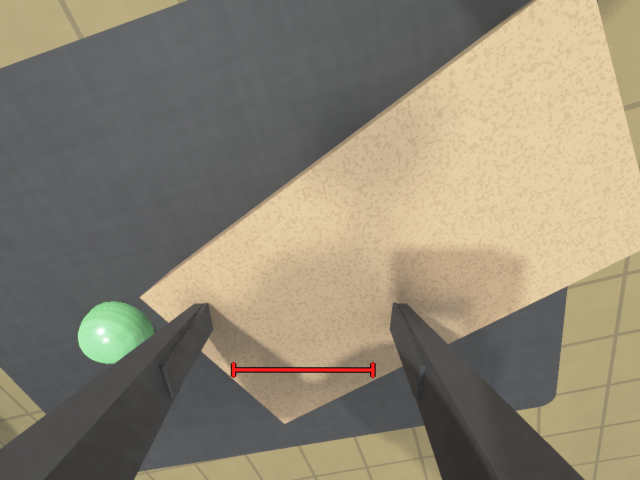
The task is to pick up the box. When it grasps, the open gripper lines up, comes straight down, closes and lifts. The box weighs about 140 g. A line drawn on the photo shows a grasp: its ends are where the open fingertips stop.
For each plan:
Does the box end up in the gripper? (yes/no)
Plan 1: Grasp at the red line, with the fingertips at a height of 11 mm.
no
